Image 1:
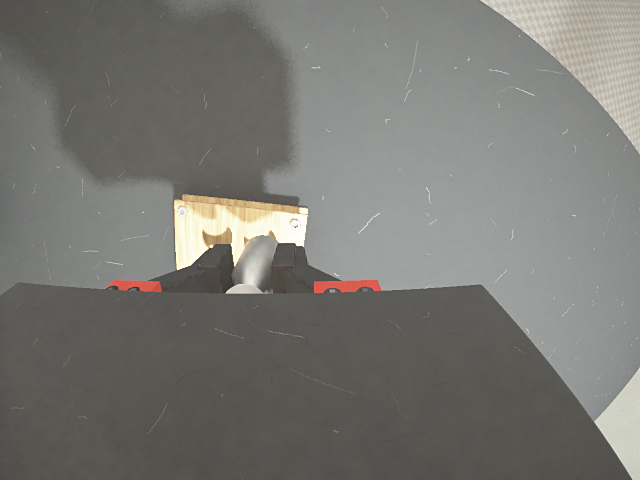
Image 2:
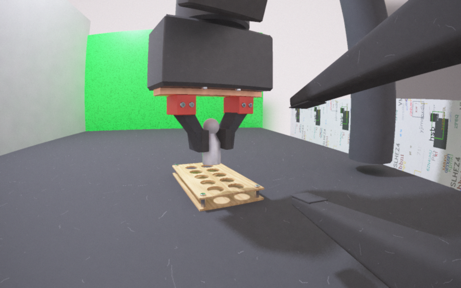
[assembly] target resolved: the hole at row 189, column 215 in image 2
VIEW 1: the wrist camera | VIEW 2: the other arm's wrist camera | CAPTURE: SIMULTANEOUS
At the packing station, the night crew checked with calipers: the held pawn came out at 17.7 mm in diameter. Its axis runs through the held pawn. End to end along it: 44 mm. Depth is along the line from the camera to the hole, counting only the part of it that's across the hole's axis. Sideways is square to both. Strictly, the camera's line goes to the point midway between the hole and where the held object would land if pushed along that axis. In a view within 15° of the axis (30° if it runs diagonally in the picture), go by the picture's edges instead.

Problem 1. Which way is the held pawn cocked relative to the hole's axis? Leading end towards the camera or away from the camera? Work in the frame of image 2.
towards

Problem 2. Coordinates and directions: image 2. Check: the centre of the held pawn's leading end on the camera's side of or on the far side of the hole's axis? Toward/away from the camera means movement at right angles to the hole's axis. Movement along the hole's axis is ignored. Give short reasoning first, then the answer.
Image 2: leading end at [211, 164], hole at [215, 189]
Image 1: leading end at [264, 253], hole at [259, 241]
Let g be the gap along the axis, d the offset away from image 2's camera, and s the offset to the right in image 2
s ≈ -3.6 mm
In image 2 it looks 24.1 mm out along the axis: 0.94 g + 0.34 d = 24.1
In image 1 it looks 3.7 mm out along the axis: 0.4 g + 0.92 d - 0.03 s = 3.7
Solving: g = 28.7 mm, d = -8.6 mm
Answer: camera's side
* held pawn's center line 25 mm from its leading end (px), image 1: [251, 287]
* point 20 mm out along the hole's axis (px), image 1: [252, 257]
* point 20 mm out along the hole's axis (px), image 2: [215, 170]
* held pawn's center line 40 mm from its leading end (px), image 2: [211, 122]
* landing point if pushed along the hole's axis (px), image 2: [212, 192]
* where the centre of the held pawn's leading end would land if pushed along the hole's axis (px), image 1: [272, 230]

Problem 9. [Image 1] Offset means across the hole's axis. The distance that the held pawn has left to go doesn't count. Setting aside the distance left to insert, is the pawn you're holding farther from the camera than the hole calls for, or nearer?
Nearer
